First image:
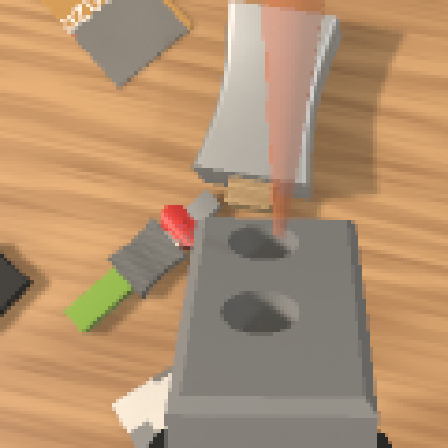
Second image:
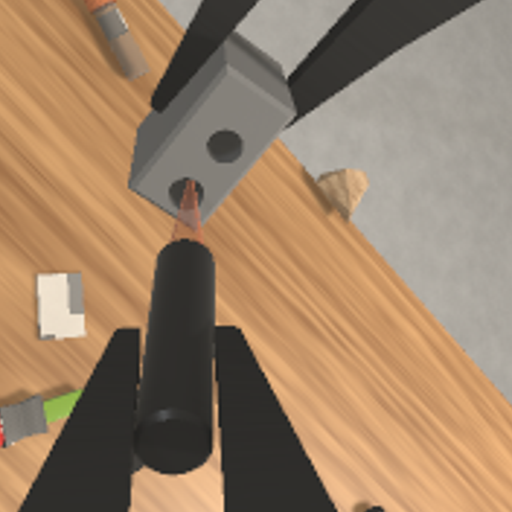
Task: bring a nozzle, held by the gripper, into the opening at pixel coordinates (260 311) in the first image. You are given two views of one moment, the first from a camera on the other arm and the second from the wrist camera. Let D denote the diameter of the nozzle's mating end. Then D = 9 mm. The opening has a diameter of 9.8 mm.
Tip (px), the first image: (279, 234)
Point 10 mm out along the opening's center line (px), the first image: (261, 241)
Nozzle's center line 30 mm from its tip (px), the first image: (292, 17)
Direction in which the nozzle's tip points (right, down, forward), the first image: [-0.08, 0.89, 0.45]
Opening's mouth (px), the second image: (225, 146)
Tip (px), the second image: (190, 182)
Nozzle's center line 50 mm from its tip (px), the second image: (183, 286)
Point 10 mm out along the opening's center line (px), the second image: (226, 162)
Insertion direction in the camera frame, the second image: [-0.05, -0.35, 0.93]
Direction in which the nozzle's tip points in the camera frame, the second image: [-0.03, -0.34, 0.94]
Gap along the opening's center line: 4.2 mm
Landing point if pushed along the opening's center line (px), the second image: (190, 176)
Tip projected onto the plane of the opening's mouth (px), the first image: (278, 261)
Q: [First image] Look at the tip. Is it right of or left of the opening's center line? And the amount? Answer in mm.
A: Right, 2.3 mm
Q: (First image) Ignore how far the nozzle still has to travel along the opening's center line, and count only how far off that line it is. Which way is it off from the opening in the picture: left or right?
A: Right
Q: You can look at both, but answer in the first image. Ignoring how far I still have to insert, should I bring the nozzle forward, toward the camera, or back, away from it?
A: I should bring it forward.
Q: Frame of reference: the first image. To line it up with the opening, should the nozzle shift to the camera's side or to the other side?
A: the camera's side
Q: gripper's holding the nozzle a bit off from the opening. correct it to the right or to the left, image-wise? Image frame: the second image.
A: to the right
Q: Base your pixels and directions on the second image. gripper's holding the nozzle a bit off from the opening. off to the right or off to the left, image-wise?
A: to the left
